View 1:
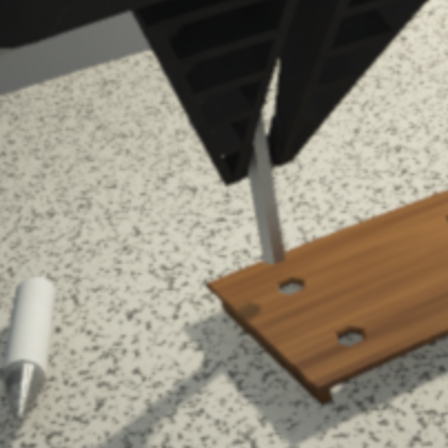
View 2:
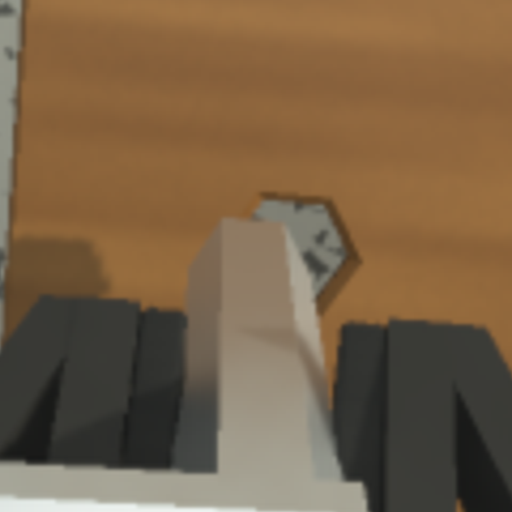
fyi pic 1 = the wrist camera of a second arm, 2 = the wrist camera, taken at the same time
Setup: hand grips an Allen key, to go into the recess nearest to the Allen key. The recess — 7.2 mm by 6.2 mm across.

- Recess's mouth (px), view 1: (290, 285)
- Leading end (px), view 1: (275, 259)
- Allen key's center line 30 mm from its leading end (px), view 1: (256, 151)
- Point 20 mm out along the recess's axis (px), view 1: (279, 218)
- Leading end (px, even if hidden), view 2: (249, 269)
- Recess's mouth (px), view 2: (288, 256)
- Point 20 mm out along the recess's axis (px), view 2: (285, 379)
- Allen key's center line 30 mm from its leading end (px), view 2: (256, 444)
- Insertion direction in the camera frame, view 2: [-0.02, -0.27, 0.96]
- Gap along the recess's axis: 8.1 mm
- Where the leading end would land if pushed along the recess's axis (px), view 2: (253, 226)
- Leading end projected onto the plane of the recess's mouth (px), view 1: (279, 286)
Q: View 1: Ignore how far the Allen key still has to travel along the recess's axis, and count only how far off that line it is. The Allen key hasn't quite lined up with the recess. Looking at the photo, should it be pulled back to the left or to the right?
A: It should be pulled back to the right.
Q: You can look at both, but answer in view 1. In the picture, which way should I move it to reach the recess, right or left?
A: right
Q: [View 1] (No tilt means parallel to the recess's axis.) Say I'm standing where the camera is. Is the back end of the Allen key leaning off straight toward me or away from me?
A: Away
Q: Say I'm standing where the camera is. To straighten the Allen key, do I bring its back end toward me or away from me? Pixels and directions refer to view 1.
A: Toward
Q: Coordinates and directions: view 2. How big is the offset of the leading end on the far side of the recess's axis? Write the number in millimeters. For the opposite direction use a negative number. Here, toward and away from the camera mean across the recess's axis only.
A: -1.7
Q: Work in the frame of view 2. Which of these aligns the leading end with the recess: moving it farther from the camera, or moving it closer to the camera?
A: Farther
